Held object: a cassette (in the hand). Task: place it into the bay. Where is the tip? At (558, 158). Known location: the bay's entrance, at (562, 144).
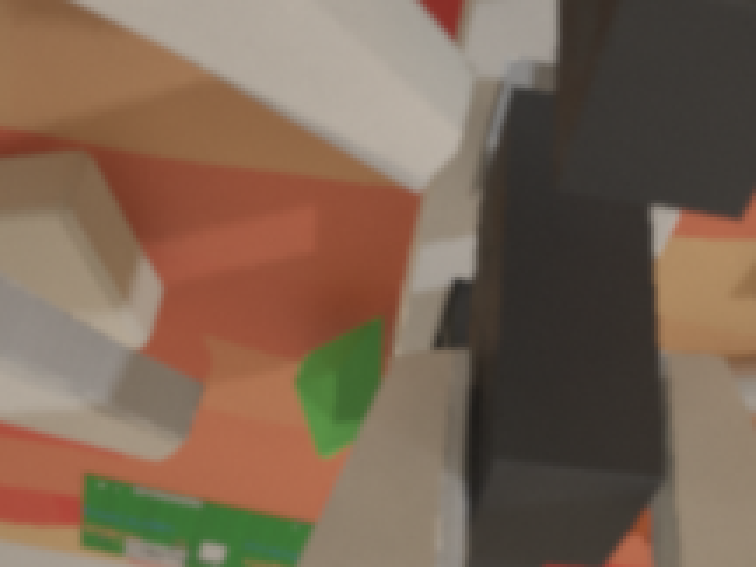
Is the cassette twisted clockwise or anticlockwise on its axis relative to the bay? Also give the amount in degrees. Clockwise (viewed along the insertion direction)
0.0°

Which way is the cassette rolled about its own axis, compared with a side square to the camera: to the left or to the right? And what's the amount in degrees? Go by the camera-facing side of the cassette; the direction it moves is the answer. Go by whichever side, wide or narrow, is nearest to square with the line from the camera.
12.7° right

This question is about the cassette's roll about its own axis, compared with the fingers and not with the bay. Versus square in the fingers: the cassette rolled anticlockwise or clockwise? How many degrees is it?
13.0° clockwise

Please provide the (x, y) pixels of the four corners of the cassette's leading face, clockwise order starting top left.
(512, 82), (646, 107), (598, 224), (478, 205)

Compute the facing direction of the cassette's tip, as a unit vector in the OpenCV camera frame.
[-0.01, -0.82, 0.58]

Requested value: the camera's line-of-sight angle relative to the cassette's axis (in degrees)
45.9

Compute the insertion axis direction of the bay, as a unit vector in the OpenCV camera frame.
[-0.01, -0.82, 0.58]

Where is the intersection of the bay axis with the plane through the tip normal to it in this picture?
(562, 157)

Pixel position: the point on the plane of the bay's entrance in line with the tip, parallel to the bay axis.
(558, 145)
